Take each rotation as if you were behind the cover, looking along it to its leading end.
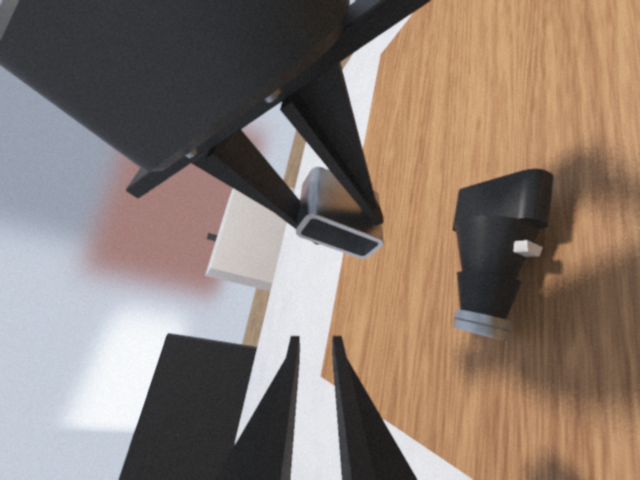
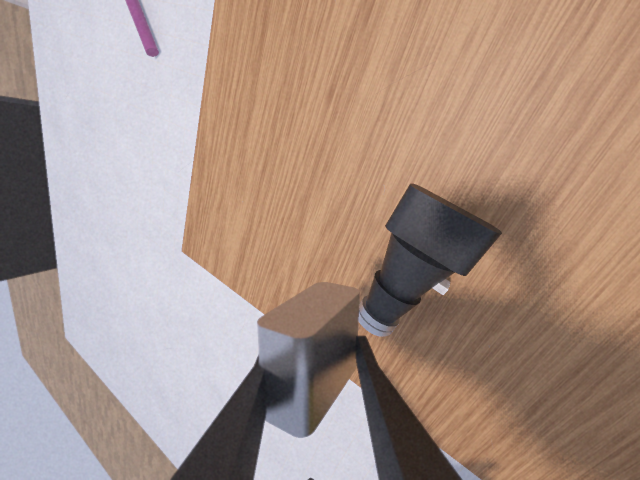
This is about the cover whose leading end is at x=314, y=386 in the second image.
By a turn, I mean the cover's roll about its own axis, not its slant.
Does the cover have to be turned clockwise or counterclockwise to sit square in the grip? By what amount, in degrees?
30° counterclockwise

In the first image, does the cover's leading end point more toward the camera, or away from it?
toward

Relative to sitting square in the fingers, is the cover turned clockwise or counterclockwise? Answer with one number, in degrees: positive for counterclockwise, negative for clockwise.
-30
